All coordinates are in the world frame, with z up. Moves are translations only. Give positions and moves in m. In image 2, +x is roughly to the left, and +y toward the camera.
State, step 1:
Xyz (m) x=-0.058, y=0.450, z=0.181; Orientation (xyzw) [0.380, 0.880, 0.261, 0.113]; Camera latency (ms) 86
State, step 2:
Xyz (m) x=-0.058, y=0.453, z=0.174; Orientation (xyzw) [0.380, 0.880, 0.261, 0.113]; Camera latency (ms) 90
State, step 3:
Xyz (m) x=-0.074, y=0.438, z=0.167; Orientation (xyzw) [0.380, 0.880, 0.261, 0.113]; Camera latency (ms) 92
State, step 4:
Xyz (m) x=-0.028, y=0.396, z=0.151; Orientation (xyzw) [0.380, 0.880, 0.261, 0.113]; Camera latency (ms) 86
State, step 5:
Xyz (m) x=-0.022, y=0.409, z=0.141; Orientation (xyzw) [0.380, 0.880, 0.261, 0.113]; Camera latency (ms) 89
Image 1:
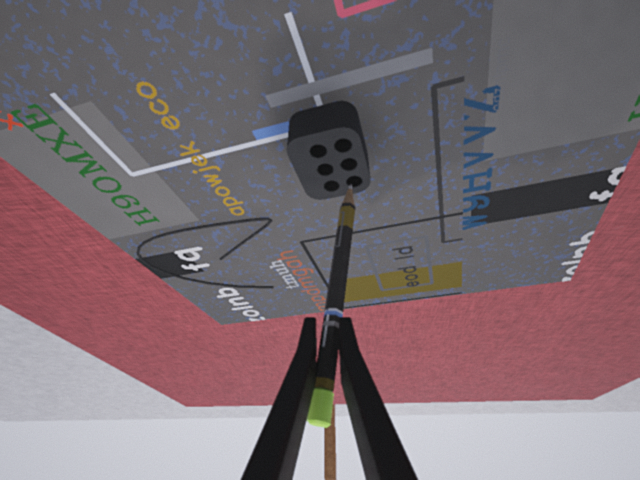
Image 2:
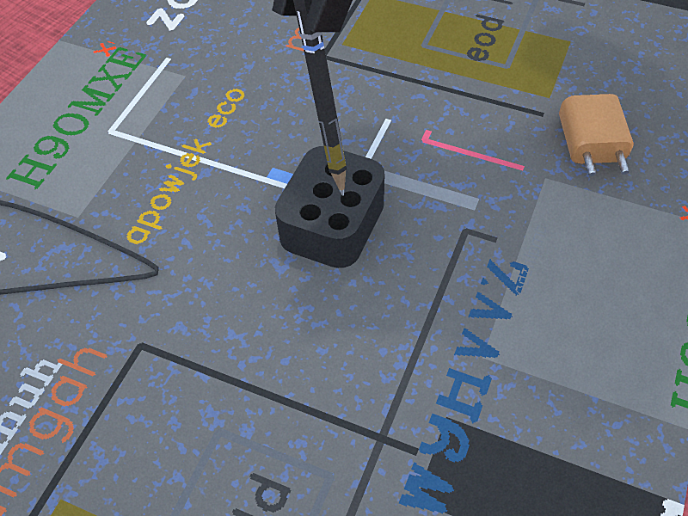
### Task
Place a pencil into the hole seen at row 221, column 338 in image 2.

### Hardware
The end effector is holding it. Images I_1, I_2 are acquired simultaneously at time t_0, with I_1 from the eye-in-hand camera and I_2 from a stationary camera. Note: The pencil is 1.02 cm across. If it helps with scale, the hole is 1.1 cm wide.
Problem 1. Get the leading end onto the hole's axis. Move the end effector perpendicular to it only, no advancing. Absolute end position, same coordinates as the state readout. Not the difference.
x=-0.018, y=0.417, z=0.141
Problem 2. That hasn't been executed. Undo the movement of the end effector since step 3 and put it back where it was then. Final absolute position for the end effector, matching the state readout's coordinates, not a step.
x=-0.074, y=0.438, z=0.167
